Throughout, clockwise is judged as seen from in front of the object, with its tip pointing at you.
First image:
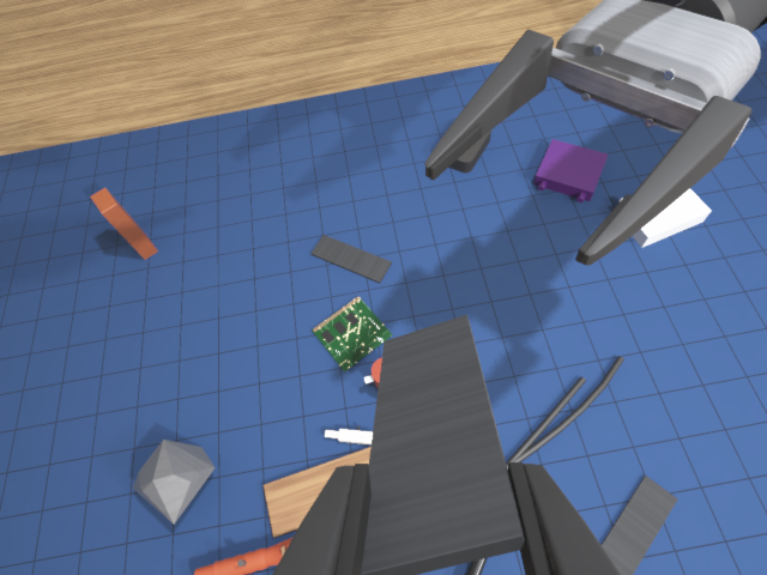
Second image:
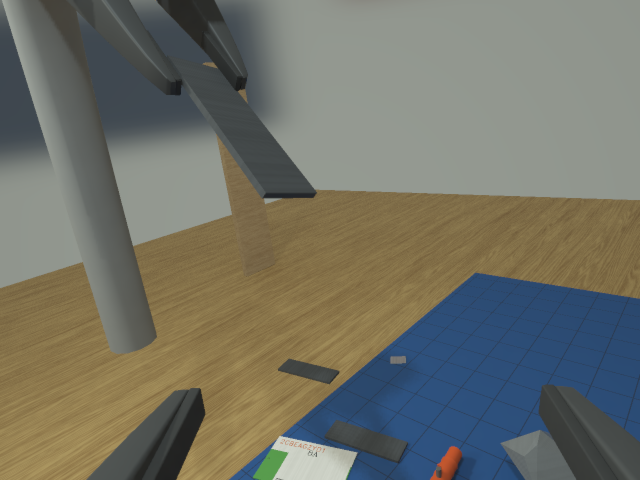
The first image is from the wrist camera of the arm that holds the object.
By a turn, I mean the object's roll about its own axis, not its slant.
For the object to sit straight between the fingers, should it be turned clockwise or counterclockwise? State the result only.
counterclockwise
